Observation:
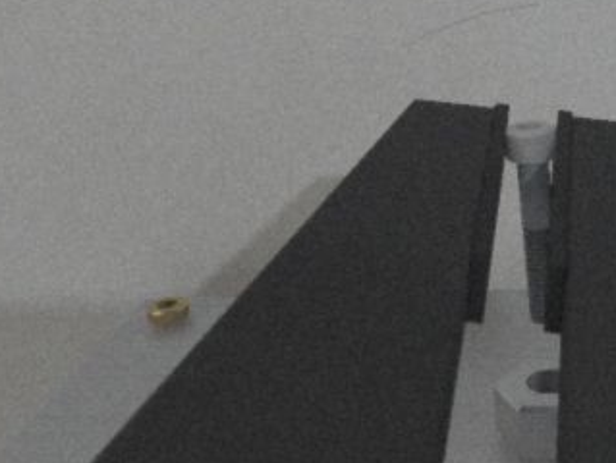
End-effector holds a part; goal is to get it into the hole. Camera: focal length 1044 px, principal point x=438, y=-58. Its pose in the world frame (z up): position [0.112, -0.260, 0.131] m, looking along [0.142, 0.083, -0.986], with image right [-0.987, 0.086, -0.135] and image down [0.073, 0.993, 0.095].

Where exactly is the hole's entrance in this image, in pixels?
x=550, y=381
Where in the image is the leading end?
x=546, y=318
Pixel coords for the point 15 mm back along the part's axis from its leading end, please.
x=532, y=157
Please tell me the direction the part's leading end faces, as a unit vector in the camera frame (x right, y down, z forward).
[0.09, 0.99, 0.08]
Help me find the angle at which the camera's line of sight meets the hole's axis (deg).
62 deg
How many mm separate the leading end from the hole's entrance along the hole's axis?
6.9 mm
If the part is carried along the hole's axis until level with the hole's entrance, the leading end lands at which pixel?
x=551, y=391
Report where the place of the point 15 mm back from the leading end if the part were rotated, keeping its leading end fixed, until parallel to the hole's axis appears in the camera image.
x=533, y=157
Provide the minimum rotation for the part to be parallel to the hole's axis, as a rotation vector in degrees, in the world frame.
[0, 0, 0]
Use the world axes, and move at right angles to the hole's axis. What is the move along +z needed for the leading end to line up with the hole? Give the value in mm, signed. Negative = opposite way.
-1.9
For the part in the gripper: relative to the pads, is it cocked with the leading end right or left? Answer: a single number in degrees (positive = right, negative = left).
10
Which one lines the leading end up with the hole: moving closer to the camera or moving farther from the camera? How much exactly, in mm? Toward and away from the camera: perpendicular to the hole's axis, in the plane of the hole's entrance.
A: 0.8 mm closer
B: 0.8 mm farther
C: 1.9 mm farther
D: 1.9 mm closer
C
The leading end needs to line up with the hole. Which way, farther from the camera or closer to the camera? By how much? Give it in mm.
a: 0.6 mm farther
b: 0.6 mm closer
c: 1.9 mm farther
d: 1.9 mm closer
c
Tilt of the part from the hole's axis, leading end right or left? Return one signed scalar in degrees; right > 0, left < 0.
0
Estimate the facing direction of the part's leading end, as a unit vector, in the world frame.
[-0.01, 1.00, 0.00]
